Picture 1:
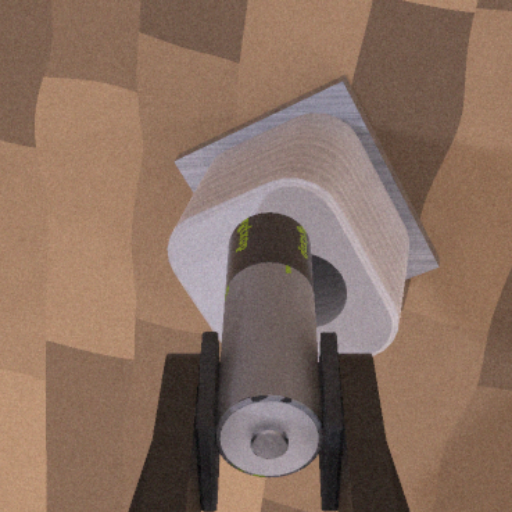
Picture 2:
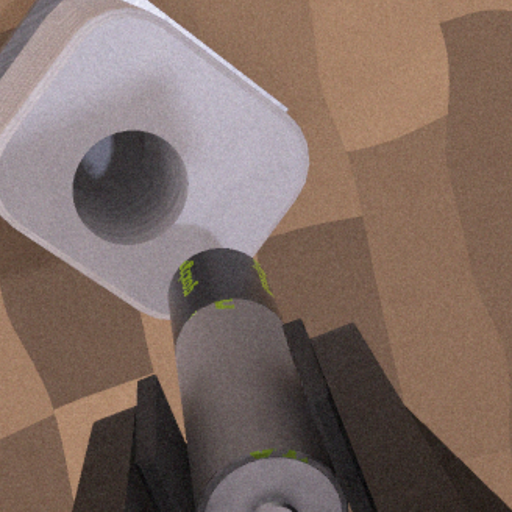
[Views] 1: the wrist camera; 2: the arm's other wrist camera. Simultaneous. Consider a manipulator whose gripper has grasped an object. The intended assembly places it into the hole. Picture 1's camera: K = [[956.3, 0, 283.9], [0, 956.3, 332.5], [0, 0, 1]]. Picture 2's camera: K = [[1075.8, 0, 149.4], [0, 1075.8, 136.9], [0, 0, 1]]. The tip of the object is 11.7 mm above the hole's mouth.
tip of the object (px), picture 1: [269, 248]
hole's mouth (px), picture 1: [303, 291]
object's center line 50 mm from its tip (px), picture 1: [269, 439]
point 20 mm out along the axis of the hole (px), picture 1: [285, 351]
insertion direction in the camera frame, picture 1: [0.17, -0.56, 0.81]
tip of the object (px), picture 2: [219, 295]
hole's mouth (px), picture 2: [131, 188]
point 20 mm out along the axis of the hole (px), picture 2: [161, 227]
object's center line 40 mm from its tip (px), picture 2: [258, 458]
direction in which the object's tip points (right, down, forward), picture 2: [-0.04, -0.28, 0.96]
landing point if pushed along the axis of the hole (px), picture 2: [198, 268]
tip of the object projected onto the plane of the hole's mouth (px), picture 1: [281, 216]
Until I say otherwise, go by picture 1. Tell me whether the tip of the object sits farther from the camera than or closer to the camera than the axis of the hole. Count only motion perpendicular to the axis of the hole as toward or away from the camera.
closer
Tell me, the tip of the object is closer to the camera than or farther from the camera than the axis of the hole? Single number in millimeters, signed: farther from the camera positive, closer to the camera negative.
-14
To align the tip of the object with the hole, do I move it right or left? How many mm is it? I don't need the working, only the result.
right, 8 mm
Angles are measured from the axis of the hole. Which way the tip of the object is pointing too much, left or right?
It points too much to the left.
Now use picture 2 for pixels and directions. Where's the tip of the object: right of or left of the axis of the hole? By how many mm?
right, 10 mm
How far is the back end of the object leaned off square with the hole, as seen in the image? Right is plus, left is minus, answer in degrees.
-9.7°
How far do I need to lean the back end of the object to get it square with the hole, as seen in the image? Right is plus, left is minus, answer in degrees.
9.7°
